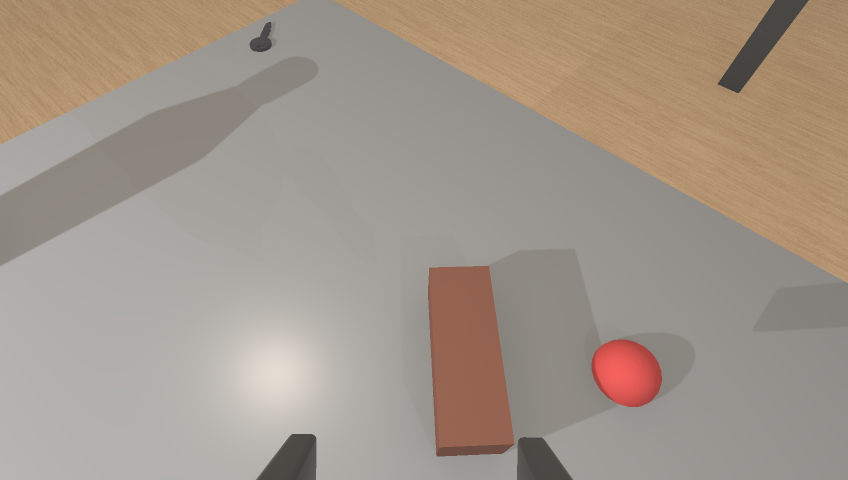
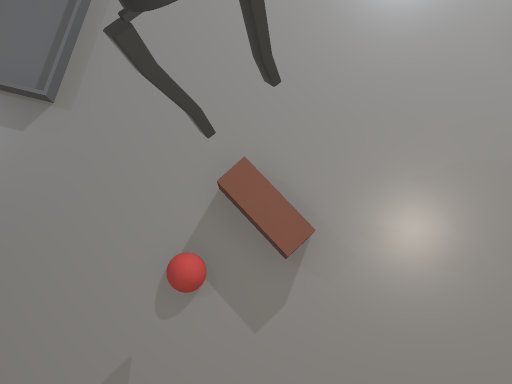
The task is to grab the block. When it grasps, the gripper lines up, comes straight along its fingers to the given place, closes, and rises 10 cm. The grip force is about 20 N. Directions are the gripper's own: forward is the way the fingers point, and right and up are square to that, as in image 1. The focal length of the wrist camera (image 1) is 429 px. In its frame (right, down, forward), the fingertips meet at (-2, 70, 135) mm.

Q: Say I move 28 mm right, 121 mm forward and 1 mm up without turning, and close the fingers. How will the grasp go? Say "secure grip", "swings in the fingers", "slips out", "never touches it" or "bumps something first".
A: secure grip
